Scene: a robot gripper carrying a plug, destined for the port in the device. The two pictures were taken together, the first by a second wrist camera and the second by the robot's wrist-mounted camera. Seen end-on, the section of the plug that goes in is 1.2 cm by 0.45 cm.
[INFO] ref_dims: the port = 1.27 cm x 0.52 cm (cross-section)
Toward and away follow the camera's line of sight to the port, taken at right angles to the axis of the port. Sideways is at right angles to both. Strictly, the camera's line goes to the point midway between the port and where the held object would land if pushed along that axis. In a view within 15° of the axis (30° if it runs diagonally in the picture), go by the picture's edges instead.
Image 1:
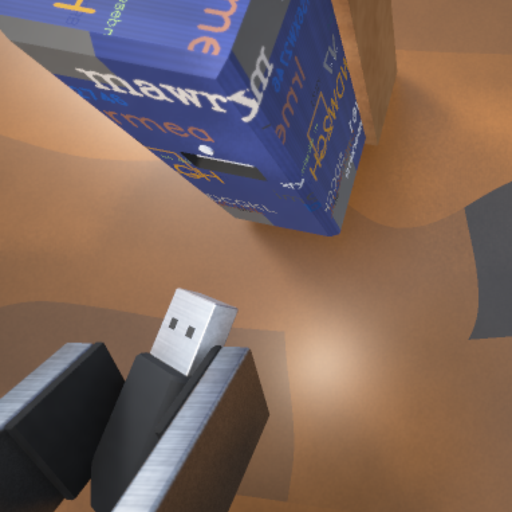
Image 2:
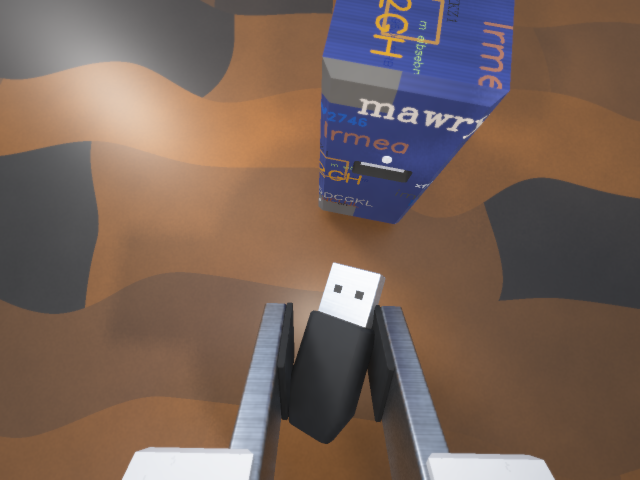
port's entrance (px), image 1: (224, 166)
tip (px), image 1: (207, 297)
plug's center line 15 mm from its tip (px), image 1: (172, 383)
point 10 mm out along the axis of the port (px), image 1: (204, 222)
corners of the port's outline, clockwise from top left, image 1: (178, 151), (255, 166), (268, 181), (196, 167)
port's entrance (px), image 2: (381, 172)
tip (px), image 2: (359, 269)
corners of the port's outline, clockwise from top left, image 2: (354, 160), (413, 171), (405, 183), (351, 172)
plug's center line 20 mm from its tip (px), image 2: (333, 355)
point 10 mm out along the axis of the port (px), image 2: (374, 213)
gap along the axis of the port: 20.9 mm
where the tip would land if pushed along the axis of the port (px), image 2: (373, 188)
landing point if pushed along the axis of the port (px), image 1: (245, 188)

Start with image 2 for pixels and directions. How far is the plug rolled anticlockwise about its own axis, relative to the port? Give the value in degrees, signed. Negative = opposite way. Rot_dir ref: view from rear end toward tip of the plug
27.2

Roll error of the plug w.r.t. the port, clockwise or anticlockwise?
anticlockwise

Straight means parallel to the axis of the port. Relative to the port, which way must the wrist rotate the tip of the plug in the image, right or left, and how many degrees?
Left, 6.8 degrees

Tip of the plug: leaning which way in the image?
Right

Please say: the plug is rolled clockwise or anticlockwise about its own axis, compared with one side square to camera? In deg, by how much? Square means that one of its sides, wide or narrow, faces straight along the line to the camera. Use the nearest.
anticlockwise, 21.7°

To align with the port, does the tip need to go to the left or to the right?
right

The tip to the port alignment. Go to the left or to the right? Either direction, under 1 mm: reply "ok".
right

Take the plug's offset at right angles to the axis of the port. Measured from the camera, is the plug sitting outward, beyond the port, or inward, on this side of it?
Outward

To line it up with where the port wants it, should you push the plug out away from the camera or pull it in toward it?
Pull in

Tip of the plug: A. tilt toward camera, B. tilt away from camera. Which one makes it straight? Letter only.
B

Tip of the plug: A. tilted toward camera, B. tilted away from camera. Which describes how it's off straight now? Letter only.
A

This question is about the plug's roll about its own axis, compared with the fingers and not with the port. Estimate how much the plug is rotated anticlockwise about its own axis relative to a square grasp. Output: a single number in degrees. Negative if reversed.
28.2

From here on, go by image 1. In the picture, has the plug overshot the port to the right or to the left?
It has overshot to the right.
